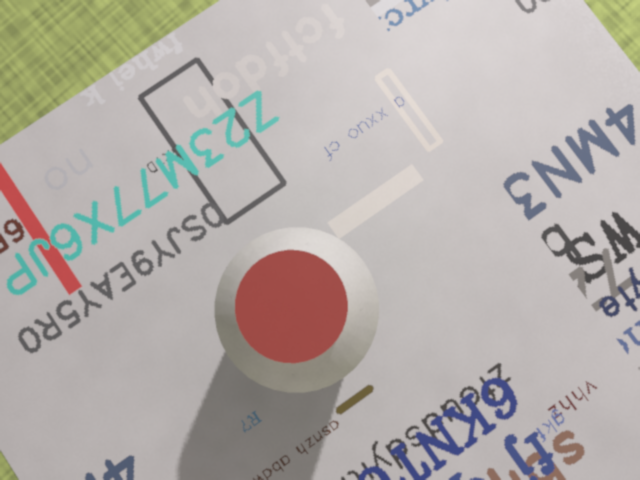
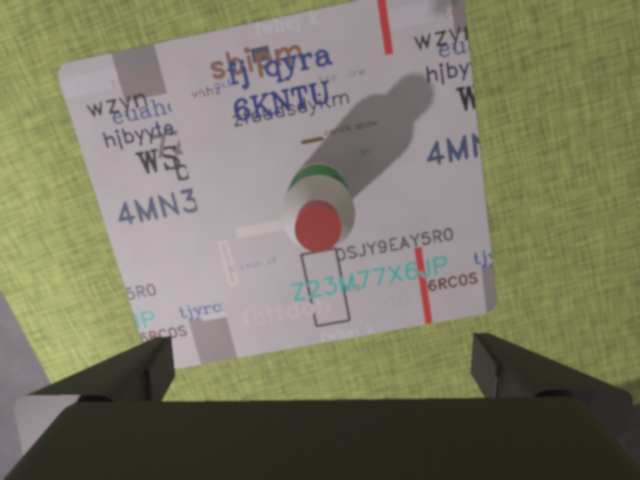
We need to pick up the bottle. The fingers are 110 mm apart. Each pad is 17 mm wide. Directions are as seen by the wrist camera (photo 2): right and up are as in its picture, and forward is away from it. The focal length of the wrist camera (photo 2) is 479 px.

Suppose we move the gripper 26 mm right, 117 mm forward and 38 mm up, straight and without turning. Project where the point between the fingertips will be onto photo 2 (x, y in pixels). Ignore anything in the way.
[364, 247]

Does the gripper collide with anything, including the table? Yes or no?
No

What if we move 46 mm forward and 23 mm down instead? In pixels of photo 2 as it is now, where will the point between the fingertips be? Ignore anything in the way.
[322, 380]

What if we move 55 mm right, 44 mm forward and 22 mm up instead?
[441, 284]

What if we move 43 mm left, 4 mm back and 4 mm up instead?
[204, 344]

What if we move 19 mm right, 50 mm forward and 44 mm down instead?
[361, 421]

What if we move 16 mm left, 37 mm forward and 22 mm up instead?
[285, 284]

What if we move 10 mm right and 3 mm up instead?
[350, 345]

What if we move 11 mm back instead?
[322, 361]

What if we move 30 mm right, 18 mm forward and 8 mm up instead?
[395, 325]
